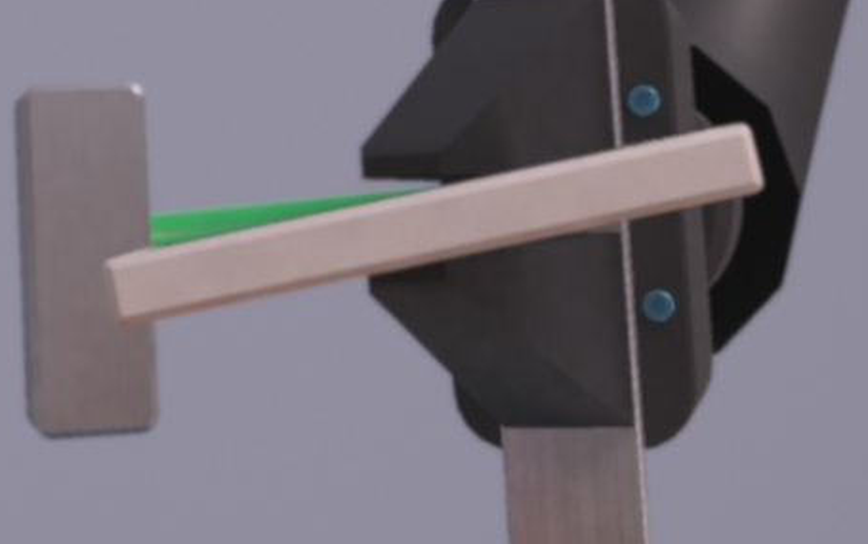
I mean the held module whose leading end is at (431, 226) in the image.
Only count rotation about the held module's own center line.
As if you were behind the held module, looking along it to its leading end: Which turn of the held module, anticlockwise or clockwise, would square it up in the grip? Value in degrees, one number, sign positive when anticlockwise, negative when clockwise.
+9
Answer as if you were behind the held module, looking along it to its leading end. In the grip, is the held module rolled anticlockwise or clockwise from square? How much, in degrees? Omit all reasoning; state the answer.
9 degrees clockwise
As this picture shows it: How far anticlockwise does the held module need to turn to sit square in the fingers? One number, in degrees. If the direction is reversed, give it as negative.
-9
